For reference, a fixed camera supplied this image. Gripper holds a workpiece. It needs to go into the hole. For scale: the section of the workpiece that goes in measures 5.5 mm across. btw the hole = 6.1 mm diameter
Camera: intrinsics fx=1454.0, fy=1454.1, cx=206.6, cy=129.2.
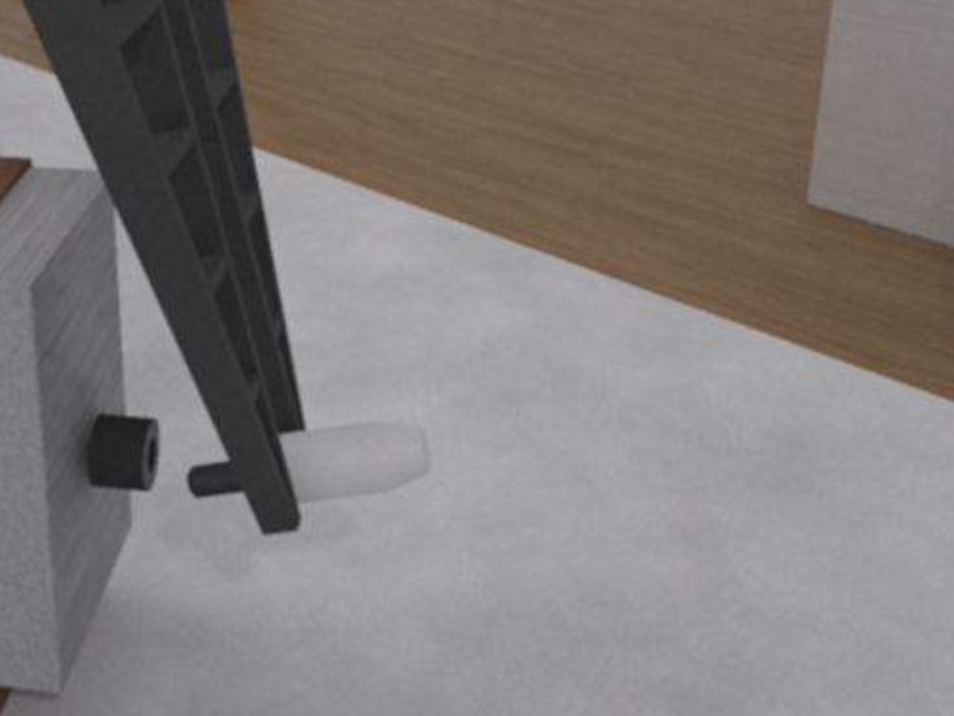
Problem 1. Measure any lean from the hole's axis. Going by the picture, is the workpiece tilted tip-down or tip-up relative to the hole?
tip-down
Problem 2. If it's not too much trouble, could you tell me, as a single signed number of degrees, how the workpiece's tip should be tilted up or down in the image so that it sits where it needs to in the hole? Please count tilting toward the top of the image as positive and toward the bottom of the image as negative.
+12.4°
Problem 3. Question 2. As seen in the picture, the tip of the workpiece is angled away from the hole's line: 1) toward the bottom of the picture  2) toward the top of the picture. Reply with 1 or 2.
1
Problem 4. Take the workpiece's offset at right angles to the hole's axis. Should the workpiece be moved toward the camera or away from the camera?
away from the camera
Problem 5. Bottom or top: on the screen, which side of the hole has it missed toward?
bottom
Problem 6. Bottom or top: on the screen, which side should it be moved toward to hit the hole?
top
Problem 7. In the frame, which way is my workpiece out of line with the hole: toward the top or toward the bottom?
bottom
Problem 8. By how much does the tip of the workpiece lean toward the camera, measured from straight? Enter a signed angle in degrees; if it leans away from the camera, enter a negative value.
-7.9°
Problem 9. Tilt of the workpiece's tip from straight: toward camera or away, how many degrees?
Away, 7.9°
